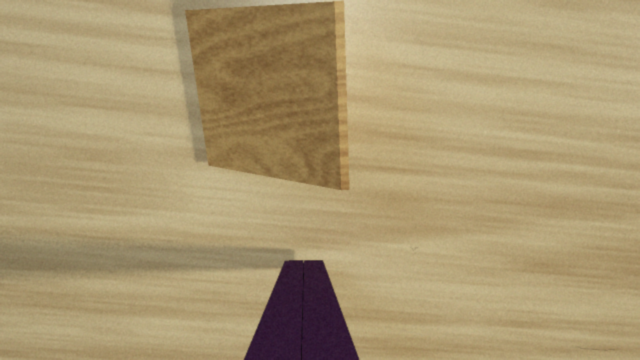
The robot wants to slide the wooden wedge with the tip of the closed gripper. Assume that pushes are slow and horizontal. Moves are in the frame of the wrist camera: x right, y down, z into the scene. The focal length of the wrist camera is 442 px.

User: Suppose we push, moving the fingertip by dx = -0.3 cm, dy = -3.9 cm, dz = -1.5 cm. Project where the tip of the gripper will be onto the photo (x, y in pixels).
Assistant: (291, 140)

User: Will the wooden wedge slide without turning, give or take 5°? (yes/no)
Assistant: yes

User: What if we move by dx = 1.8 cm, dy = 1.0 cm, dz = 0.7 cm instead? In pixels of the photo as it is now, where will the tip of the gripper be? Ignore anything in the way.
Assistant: (357, 293)

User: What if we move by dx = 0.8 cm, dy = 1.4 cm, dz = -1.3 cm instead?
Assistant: (332, 326)

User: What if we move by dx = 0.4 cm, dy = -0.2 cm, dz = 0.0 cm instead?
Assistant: (317, 259)
